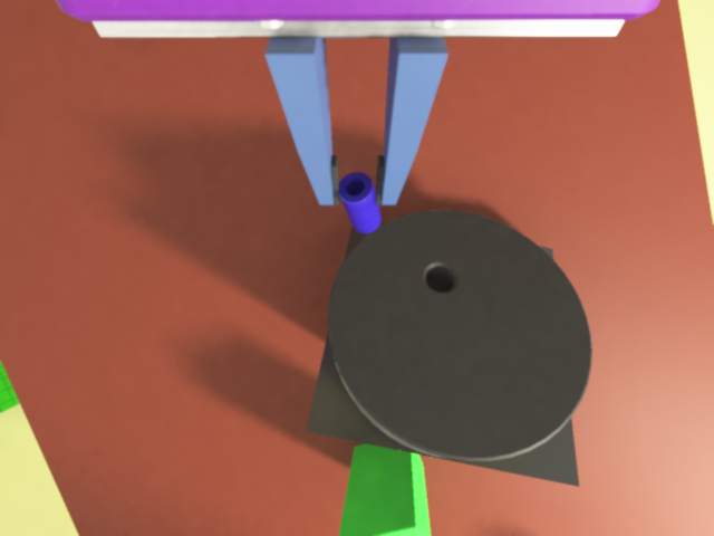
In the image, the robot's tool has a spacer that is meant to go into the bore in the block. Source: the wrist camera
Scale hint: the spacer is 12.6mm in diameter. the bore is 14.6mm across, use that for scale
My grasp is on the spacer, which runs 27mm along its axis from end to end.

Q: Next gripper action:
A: Swing the spacer's tail end 6 degrees to the right and 13 degrees away from the viewer, pivoting on its leading end. Shift the spacer 3.90 cm to the right. Then slide it straight in.

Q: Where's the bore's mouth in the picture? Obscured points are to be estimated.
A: (440, 277)

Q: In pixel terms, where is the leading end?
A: (366, 219)

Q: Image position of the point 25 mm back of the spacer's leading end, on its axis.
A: (355, 189)

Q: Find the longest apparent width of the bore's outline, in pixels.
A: 30 px

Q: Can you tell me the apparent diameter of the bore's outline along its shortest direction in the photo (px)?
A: 25 px

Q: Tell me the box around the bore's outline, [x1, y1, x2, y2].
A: [426, 265, 455, 291]

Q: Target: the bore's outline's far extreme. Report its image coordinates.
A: (442, 265)

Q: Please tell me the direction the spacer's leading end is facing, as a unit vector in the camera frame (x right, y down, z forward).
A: [0.17, 0.29, 0.94]

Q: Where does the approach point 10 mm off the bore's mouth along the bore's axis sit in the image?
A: (445, 268)

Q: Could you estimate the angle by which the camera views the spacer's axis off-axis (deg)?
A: 27 degrees

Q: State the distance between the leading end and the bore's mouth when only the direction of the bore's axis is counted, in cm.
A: 3.40 cm

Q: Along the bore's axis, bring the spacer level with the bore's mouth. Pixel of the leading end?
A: (365, 259)

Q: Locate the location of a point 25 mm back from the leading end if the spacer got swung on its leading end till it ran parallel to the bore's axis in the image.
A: (367, 177)

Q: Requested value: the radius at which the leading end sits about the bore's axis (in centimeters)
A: 3.90 cm
